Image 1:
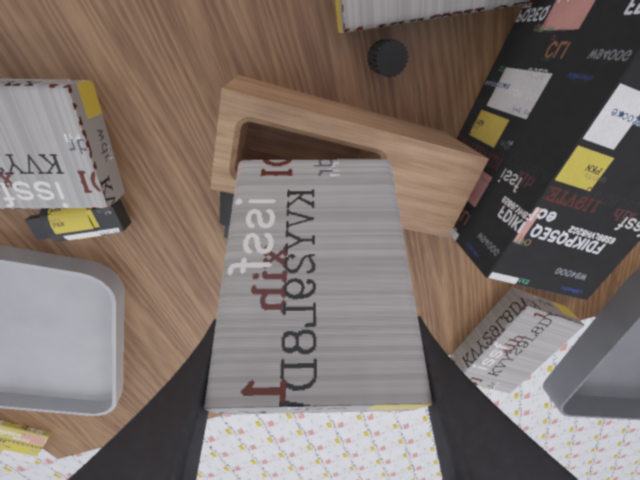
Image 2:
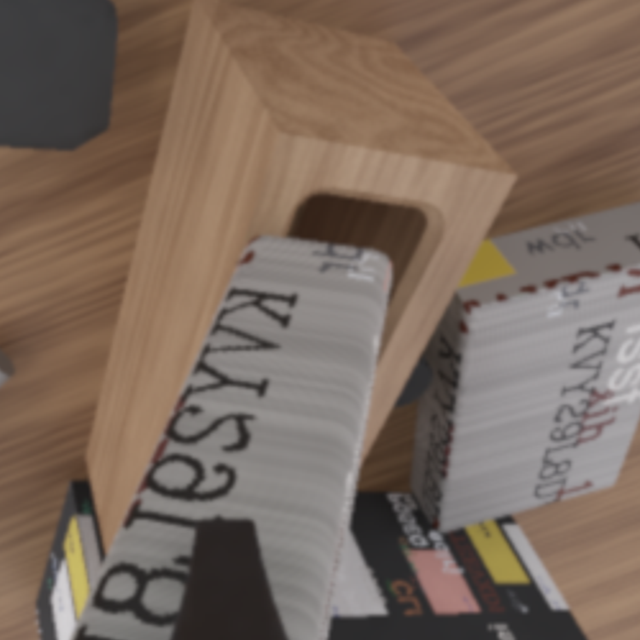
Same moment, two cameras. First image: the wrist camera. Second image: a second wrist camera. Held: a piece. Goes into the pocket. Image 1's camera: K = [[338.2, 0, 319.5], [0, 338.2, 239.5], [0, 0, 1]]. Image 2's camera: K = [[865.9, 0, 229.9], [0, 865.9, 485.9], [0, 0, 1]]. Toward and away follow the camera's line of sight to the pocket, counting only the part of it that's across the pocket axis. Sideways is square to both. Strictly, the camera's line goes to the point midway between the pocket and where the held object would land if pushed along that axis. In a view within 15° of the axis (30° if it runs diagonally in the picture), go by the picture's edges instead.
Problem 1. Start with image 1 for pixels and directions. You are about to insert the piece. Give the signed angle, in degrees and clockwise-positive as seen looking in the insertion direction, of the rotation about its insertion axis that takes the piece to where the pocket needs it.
+16°

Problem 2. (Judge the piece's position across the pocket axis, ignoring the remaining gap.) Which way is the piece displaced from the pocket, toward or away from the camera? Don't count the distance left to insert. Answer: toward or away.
away

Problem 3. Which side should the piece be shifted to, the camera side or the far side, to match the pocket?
The camera side, 3 mm.

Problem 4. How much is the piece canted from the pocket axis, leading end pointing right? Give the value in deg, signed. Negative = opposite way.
7

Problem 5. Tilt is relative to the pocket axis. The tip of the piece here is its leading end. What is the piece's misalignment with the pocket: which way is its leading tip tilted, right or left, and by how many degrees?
Right, 7 degrees

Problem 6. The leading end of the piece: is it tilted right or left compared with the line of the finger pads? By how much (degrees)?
0°

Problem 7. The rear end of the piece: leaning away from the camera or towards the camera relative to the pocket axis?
Away

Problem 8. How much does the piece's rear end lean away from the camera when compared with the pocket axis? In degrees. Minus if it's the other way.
28
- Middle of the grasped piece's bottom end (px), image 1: (315, 178)
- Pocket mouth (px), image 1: (309, 166)
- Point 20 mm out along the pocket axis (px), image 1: (312, 184)
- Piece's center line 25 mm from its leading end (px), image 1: (315, 232)
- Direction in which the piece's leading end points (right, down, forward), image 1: [-0.02, -0.86, 0.51]
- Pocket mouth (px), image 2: (308, 362)
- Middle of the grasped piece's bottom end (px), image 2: (303, 398)
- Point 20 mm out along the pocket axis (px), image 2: (348, 444)
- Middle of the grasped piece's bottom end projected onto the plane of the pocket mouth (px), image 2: (291, 372)
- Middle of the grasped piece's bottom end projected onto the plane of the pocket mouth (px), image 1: (313, 173)
